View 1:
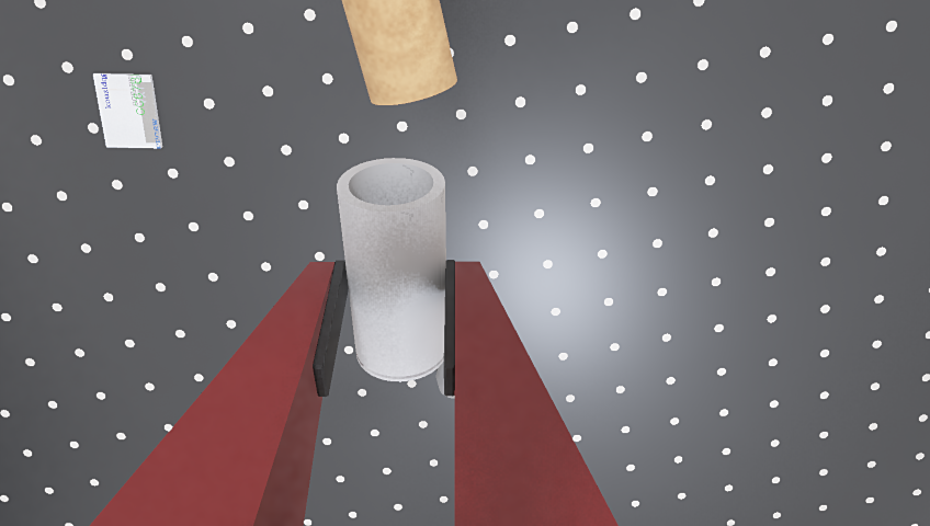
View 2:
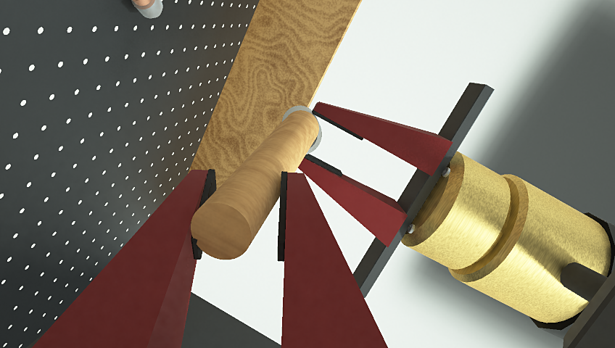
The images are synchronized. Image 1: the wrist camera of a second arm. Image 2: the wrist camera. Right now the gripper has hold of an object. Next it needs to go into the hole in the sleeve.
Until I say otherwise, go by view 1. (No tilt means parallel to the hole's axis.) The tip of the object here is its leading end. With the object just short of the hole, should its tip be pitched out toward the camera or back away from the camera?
Back away from the camera
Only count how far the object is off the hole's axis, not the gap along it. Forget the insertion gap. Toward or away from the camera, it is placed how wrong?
Too far away from the camera
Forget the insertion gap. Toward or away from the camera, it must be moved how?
Toward the camera
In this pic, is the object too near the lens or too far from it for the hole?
Too far
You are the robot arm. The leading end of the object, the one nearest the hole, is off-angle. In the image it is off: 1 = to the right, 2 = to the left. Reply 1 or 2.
1
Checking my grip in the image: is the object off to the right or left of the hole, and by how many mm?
Right, 5 mm
